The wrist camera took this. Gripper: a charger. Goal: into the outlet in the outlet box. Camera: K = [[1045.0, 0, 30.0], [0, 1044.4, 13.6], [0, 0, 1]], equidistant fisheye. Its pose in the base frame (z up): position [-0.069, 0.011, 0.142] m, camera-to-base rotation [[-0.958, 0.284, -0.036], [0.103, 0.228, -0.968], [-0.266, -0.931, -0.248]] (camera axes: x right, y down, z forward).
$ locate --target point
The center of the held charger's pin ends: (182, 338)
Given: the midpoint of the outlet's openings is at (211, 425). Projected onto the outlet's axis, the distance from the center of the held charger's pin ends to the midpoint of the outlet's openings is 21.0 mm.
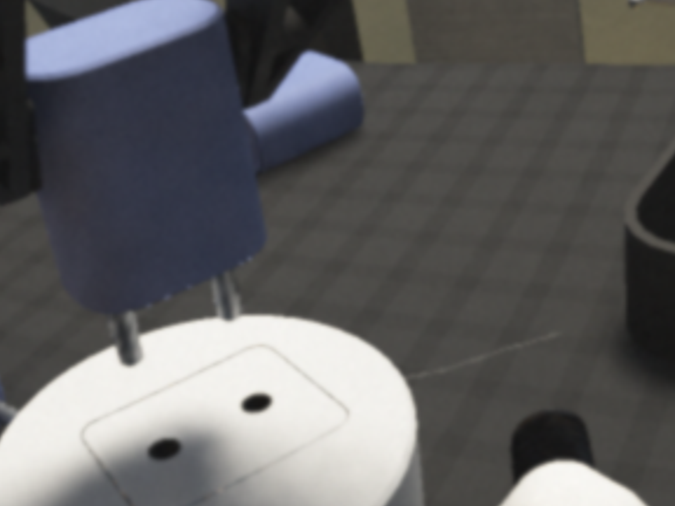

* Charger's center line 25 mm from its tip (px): (152, 210)
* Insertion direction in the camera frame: [0.27, 0.93, 0.25]
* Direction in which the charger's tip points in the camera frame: [0.25, 0.94, 0.24]
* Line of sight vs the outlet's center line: 51.2 degrees
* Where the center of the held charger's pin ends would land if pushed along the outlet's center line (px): (206, 431)
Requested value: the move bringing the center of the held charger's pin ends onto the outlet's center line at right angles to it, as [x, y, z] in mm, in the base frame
[-1.3, -1.1, 0.0]
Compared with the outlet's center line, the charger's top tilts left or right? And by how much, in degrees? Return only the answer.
1.1 degrees right
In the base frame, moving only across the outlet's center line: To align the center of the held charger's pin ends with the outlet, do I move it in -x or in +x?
-x
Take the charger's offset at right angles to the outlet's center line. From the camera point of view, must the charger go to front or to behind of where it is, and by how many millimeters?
To behind, 1.2 mm
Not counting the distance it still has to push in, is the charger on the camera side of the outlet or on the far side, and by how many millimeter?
On the camera side, 1.2 mm.
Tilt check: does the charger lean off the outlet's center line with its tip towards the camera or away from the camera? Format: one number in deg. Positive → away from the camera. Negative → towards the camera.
-0.4
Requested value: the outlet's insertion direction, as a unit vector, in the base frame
[0.00, 0.00, -1.00]
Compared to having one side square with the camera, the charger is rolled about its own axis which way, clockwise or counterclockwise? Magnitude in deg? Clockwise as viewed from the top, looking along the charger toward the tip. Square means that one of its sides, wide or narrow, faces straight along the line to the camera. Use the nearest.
19.9 degrees counterclockwise
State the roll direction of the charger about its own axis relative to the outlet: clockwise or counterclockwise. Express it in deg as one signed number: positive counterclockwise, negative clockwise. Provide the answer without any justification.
0.1
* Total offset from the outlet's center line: 1.7 mm
